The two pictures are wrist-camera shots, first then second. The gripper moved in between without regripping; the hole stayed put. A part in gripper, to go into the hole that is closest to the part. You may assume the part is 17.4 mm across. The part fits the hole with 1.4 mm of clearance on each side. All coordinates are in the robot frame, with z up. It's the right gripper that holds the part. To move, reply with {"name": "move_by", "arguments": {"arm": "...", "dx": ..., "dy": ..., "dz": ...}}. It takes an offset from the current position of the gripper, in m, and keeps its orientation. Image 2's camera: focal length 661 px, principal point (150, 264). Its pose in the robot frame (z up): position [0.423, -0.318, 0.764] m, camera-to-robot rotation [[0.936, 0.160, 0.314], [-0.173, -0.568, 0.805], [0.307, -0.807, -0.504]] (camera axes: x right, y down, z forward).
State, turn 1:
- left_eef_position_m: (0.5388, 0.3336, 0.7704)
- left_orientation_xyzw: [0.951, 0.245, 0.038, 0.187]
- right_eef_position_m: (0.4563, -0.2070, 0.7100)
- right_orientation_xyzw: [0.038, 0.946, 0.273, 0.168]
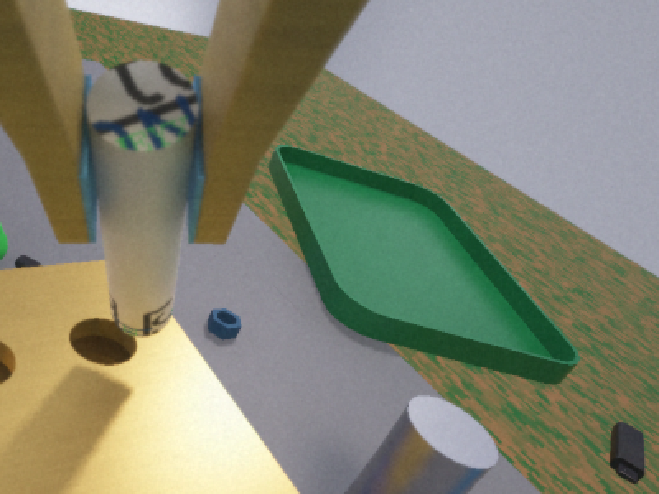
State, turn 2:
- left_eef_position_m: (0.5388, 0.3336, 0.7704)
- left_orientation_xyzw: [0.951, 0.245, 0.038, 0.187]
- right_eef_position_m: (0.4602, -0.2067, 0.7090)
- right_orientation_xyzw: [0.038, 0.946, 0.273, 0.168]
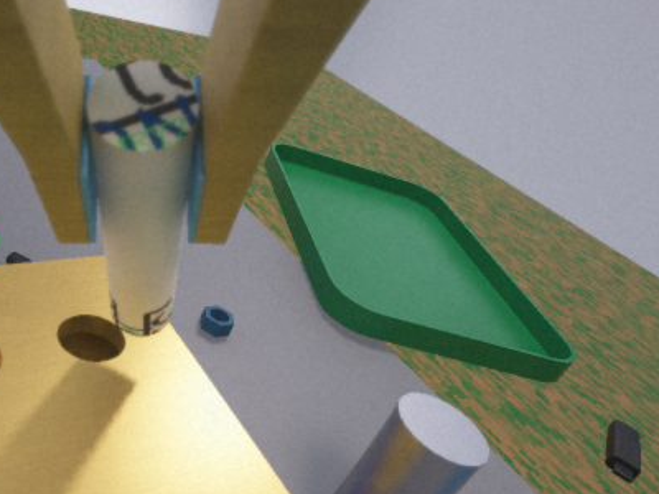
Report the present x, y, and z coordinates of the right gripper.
(0.4602, -0.2067, 0.7090)
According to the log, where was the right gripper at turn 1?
(0.4563, -0.2070, 0.7100)
